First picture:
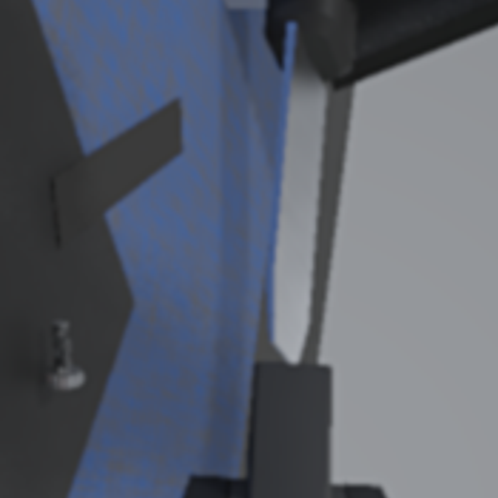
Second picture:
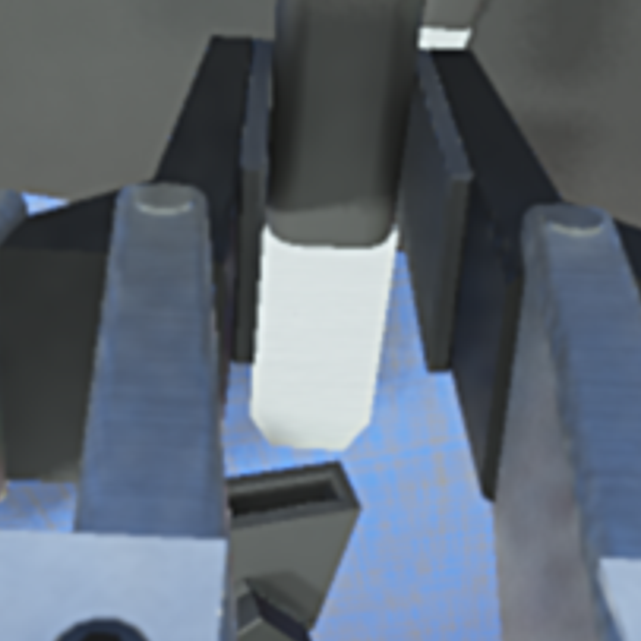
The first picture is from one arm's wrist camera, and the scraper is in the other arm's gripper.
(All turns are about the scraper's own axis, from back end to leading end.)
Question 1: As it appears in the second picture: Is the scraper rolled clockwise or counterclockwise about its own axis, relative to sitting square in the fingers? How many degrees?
0°
